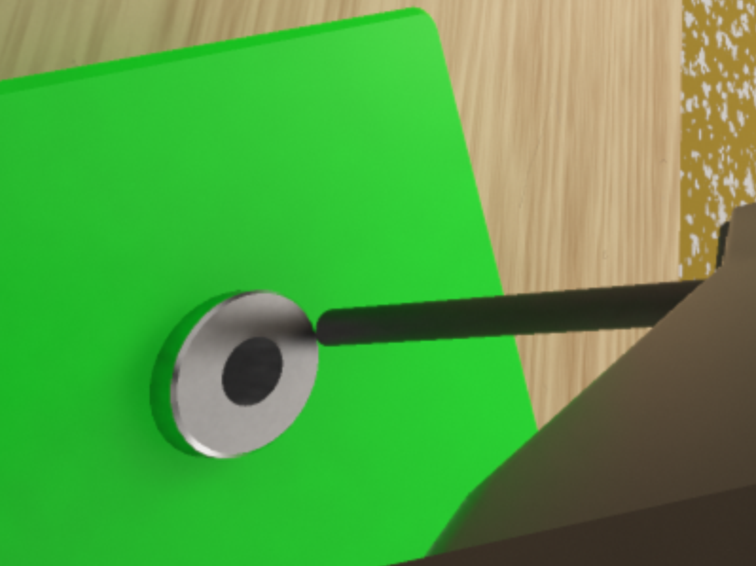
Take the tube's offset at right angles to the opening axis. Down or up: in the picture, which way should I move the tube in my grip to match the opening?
down

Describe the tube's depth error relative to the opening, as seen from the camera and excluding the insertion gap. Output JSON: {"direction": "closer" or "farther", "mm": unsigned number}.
{"direction": "farther", "mm": 9.0}

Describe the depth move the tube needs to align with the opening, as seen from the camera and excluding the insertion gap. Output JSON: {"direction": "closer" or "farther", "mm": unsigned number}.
{"direction": "closer", "mm": 9.0}
